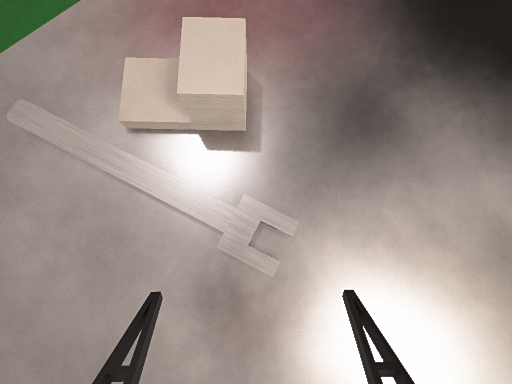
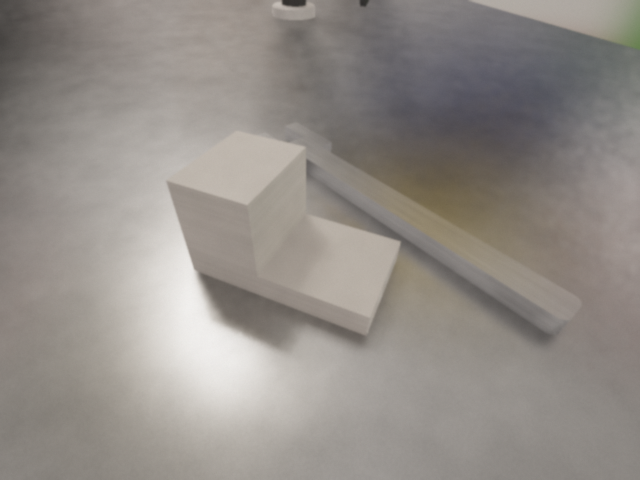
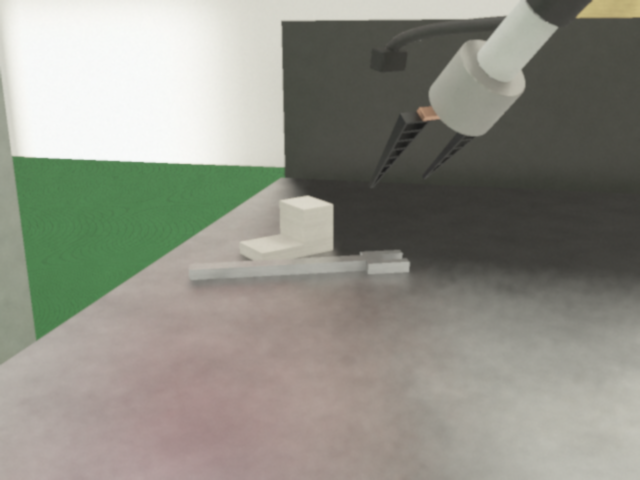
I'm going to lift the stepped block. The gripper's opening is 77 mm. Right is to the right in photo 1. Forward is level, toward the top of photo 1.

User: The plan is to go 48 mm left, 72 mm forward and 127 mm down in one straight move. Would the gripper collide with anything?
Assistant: Yes
